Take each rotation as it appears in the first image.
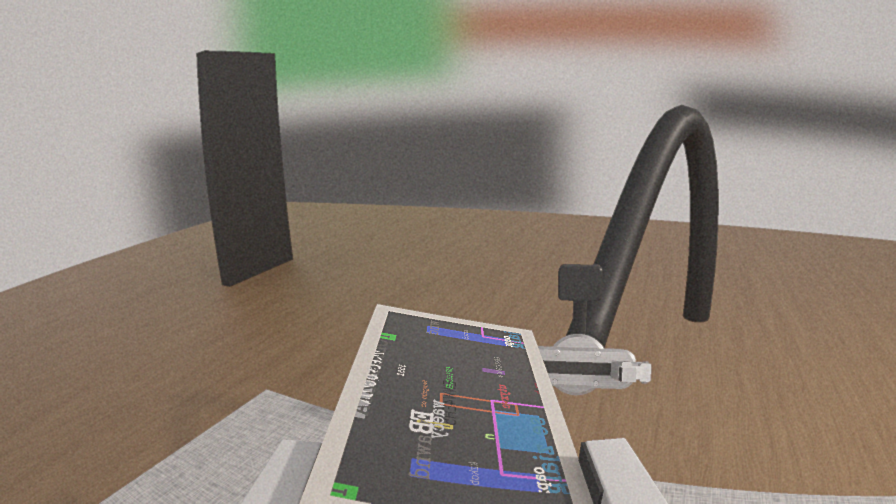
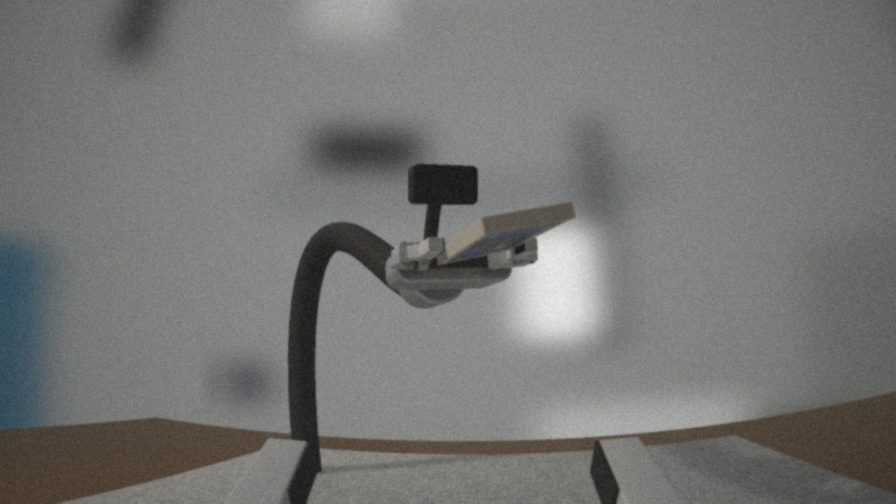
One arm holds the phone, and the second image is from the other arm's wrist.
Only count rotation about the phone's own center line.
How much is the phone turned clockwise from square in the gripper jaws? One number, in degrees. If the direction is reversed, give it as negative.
11
